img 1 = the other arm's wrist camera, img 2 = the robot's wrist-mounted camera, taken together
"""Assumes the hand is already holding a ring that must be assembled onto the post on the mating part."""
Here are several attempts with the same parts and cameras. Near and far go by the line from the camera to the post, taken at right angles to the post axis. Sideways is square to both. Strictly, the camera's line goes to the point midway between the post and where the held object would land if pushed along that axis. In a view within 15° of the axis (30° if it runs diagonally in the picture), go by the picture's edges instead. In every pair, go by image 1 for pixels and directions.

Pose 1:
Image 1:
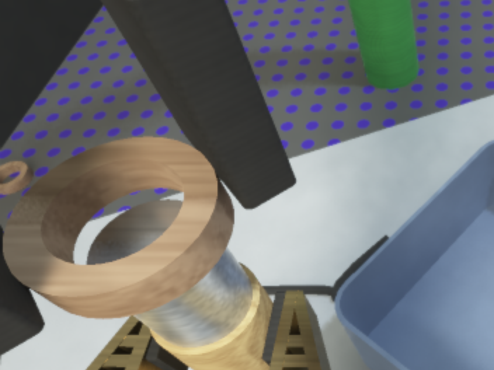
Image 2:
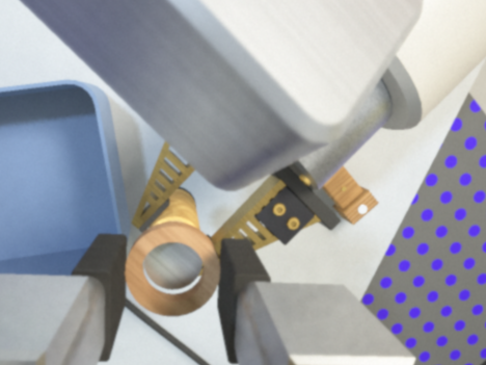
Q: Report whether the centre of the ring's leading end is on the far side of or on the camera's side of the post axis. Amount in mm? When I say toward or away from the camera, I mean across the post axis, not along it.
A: 0.0 mm
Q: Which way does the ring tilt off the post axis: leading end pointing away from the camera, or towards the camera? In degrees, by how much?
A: 0 deg
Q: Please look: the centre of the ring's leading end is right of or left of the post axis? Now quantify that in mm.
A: 0.0 mm
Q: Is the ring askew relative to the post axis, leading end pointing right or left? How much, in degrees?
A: 0 deg
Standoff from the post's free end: 2.8 mm

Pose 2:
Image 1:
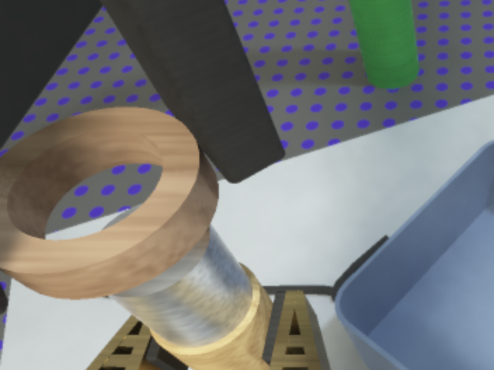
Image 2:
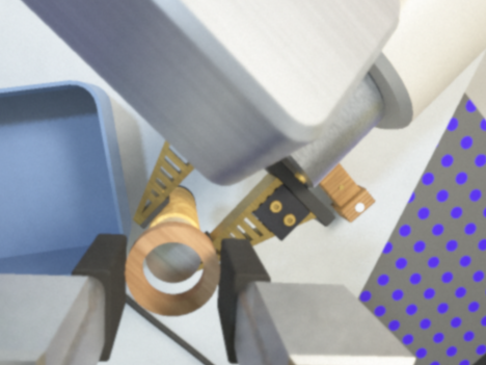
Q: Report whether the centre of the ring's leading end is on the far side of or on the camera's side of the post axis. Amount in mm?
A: Camera's side, 0.1 mm
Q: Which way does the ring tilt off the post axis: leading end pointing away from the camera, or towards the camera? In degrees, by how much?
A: 0 deg
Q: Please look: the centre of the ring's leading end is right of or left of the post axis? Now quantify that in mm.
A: Left, 0.1 mm
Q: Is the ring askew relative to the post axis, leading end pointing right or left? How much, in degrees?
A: 0 deg
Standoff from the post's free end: 9.0 mm

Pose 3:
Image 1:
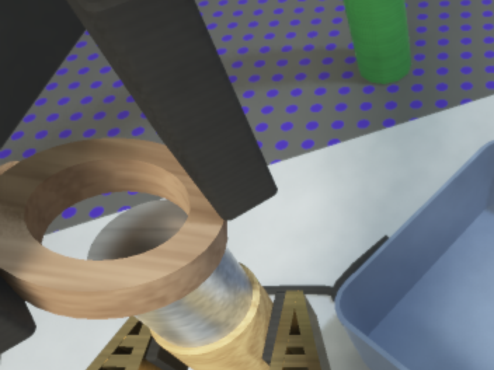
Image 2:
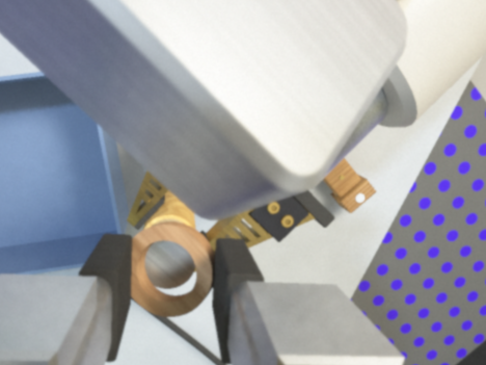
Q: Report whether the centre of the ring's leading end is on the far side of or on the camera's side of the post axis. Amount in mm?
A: Camera's side, 0.6 mm
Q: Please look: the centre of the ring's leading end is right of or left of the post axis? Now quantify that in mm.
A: Left, 2.0 mm
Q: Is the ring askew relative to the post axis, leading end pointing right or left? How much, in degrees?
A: Left, 16 deg
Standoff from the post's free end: 5.0 mm

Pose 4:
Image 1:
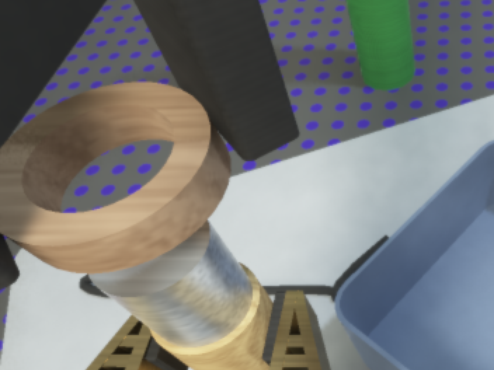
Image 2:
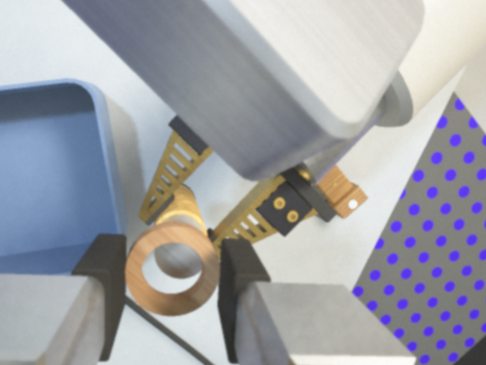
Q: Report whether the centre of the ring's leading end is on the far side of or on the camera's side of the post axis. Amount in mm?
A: Far side, 0.3 mm
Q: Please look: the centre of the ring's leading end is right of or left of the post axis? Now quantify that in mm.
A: Right, 3.5 mm
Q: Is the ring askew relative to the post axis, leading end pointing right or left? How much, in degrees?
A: Right, 2 deg
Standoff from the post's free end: 11.1 mm

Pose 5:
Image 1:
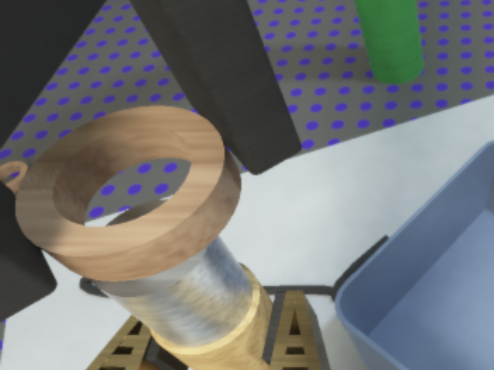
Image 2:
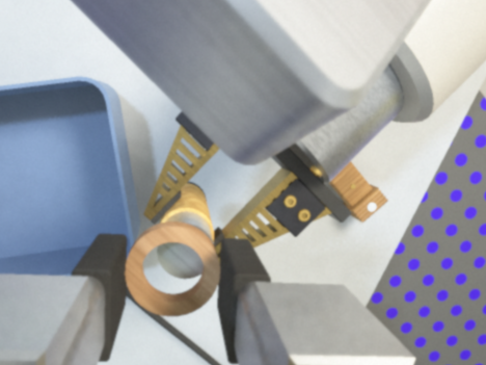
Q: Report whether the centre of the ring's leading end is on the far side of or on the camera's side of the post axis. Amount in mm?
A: Far side, 2.9 mm
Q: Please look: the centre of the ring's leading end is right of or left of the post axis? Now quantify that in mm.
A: Right, 4.2 mm
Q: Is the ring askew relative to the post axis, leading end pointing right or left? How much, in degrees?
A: Right, 1 deg
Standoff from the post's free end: 4.8 mm

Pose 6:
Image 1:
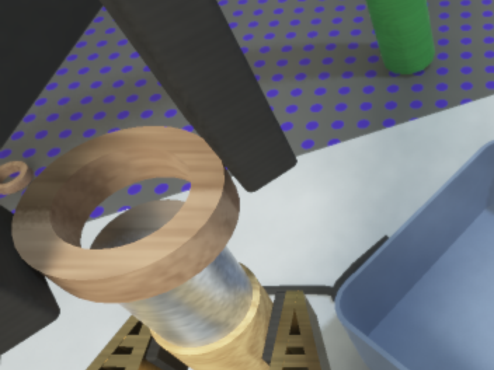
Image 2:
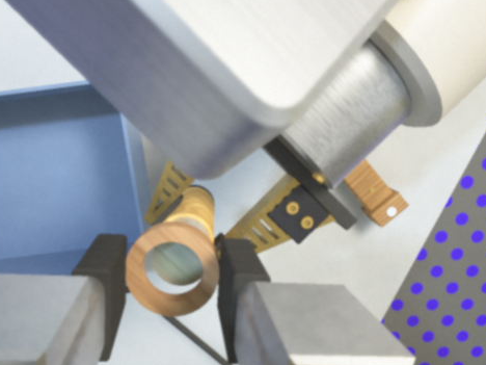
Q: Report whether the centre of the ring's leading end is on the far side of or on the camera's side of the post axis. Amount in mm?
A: Far side, 1.2 mm
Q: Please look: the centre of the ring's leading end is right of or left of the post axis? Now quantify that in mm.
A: Right, 1.9 mm
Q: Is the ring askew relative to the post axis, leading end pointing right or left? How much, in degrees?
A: Left, 1 deg
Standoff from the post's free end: 3.1 mm
